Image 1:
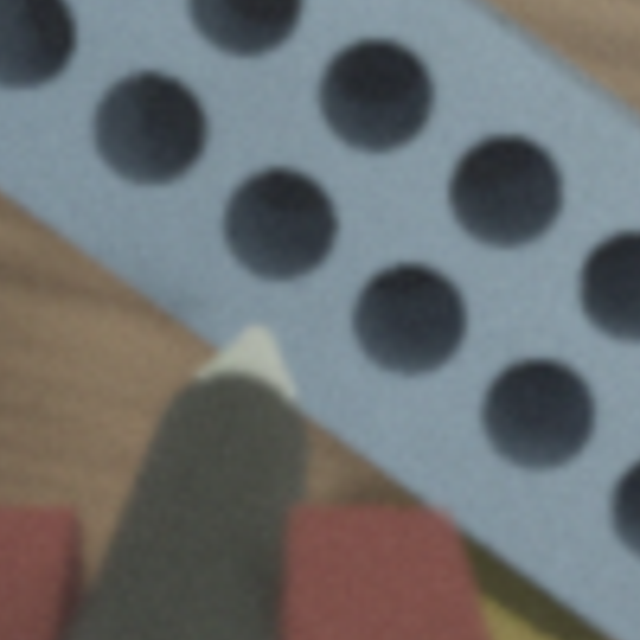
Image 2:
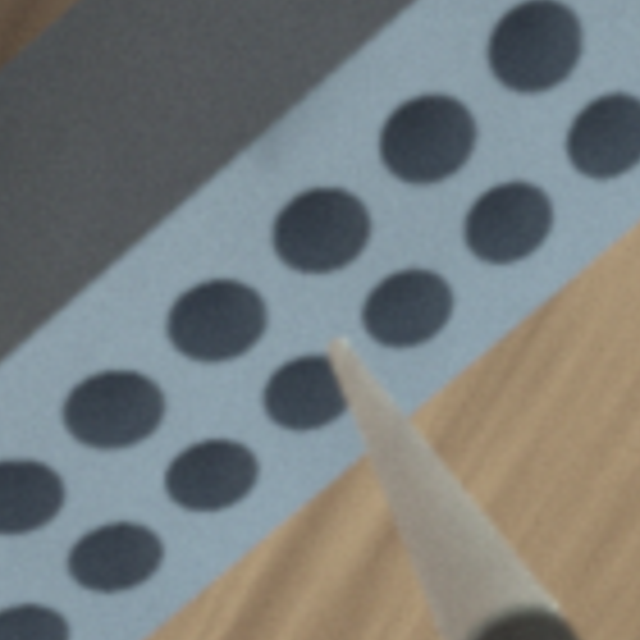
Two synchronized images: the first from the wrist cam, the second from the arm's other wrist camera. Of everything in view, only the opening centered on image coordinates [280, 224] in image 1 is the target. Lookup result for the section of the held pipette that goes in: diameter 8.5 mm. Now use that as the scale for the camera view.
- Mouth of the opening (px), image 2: (322, 231)
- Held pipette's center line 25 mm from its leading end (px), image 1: (241, 406)
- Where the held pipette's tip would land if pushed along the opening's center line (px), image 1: (270, 287)
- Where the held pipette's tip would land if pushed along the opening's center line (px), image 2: (268, 218)
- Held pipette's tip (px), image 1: (258, 337)
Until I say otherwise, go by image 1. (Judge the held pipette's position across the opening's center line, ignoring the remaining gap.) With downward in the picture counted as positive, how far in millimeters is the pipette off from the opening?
+5.0 mm
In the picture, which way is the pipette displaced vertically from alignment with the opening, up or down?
Down
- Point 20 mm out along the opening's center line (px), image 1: (268, 268)
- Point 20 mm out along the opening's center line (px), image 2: (395, 362)
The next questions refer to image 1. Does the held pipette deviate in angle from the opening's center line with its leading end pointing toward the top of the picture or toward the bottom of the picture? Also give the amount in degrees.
2 degrees down
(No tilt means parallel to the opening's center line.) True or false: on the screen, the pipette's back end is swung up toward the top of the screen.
True
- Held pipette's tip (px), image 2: (337, 347)
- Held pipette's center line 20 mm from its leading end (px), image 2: (427, 503)
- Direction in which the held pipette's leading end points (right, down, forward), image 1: [0.02, -0.06, 1.00]
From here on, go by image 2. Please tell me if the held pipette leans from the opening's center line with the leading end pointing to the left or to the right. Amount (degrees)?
1 degree left
